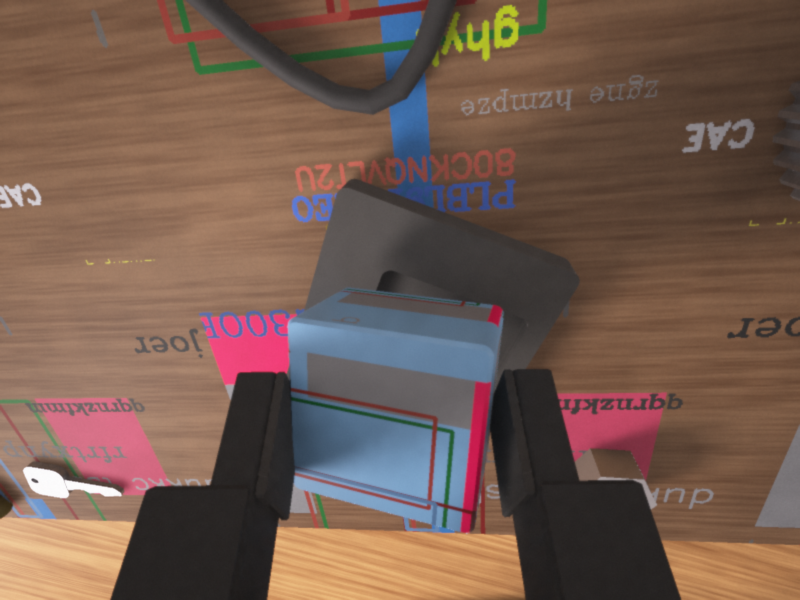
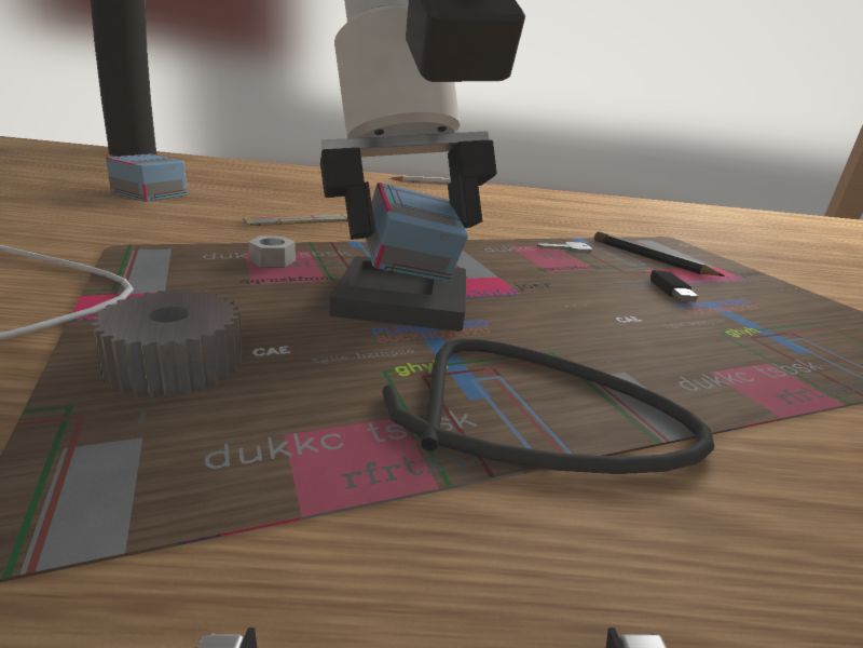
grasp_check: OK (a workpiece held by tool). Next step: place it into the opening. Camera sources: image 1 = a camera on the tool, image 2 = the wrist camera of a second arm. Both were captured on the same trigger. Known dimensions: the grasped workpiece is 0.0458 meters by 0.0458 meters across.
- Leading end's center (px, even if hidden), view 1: [415, 371]
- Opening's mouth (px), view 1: [430, 354]
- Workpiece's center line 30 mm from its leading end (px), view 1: [380, 426]
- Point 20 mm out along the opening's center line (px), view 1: [427, 395]
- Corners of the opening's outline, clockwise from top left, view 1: [384, 267], [531, 321], [468, 427], [341, 383]
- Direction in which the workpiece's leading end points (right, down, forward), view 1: [0.29, -0.26, 0.92]
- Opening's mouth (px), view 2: [395, 276]
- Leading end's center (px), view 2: [404, 254]
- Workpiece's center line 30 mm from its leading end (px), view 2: [421, 208]
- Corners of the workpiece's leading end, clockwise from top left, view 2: [363, 229], [431, 243], [448, 281], [374, 268]
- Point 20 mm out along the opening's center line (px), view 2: [397, 244]
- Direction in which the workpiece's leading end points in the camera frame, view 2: [-0.33, 0.78, 0.53]
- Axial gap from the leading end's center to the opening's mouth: 15.2 mm
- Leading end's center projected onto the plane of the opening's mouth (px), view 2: [403, 279]
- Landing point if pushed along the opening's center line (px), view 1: [418, 342]
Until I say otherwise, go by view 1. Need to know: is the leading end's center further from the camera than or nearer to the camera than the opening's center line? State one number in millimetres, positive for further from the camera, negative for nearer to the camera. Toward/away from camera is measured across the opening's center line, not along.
-4.4
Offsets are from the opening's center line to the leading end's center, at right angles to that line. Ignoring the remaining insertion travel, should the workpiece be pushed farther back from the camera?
Yes.
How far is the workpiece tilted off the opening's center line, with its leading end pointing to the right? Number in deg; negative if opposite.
+11.7
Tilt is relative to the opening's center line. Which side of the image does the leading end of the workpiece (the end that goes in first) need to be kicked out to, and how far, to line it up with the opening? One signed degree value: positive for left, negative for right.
11.7°
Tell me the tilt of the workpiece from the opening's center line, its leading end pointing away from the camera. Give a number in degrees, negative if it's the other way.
+11.7
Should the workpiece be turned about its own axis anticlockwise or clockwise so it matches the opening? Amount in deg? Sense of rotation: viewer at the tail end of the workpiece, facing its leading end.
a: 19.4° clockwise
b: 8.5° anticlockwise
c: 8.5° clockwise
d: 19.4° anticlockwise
a
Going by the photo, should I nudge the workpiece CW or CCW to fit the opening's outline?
Nudge it 19.4° CW.
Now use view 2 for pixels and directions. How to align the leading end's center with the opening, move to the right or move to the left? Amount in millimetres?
Left, 4.8 mm
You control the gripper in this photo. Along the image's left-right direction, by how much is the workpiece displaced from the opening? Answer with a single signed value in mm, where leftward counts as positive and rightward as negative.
-4.8 mm
